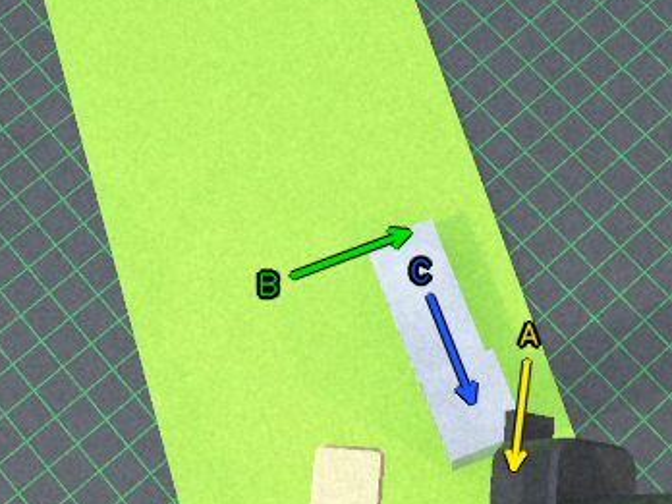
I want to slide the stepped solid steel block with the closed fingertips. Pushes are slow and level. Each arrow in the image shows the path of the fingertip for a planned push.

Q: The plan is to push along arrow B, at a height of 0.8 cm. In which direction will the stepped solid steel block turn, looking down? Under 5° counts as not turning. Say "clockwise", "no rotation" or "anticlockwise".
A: clockwise
